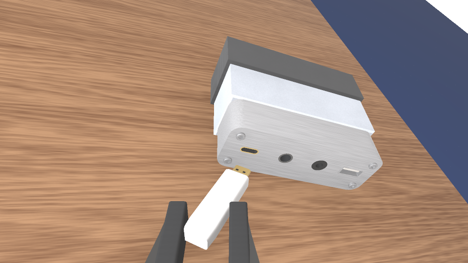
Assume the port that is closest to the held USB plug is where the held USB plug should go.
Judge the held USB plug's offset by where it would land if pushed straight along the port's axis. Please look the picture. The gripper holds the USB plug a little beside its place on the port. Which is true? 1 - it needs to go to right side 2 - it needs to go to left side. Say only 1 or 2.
1

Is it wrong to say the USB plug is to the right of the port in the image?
Yes

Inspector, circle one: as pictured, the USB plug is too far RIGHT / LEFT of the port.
Left

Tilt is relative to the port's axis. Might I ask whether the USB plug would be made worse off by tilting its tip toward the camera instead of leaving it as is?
No

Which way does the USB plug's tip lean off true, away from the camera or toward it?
Away

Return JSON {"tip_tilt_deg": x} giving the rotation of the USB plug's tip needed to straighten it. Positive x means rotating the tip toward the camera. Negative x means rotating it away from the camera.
{"tip_tilt_deg": 14}

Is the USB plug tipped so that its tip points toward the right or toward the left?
Its tip points toward the right.

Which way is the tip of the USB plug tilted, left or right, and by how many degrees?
Right, 26 degrees

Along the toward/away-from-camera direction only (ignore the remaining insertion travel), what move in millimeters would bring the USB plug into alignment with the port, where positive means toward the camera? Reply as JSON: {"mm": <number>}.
{"mm": 4}

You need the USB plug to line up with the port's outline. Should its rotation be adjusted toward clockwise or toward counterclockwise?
It should be adjusted toward clockwise.

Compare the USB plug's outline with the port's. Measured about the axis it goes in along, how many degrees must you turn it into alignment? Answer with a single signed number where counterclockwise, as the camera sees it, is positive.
-19 degrees
